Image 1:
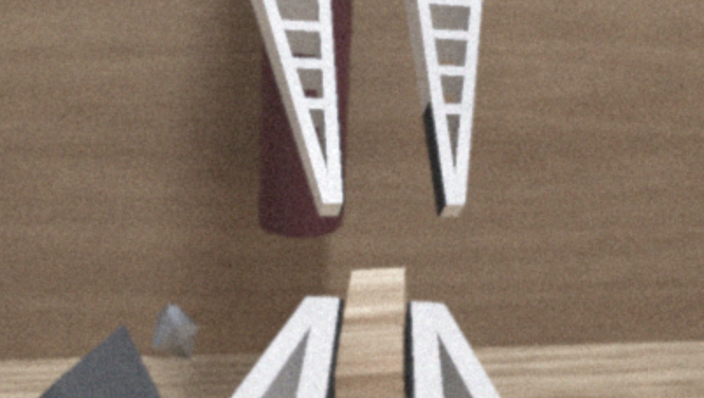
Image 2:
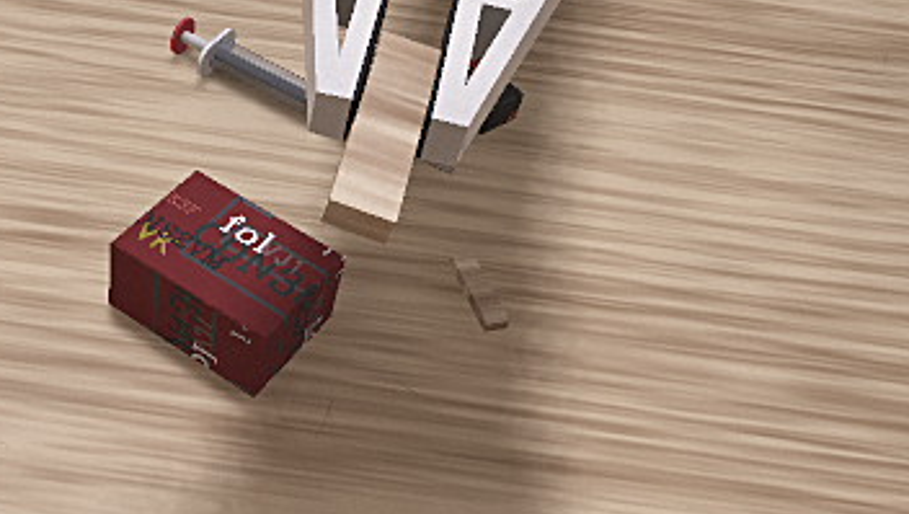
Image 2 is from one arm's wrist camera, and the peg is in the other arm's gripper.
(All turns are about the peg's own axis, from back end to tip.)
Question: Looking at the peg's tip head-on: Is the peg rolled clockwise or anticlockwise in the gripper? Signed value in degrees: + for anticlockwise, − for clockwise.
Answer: -7

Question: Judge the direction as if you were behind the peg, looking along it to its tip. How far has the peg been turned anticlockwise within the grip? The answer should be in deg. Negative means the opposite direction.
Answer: +7

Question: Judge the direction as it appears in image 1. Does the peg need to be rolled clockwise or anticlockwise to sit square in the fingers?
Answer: Clockwise

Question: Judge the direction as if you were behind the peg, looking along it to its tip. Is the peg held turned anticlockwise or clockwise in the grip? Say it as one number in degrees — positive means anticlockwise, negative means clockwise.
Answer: +7

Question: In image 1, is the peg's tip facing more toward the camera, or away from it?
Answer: Away
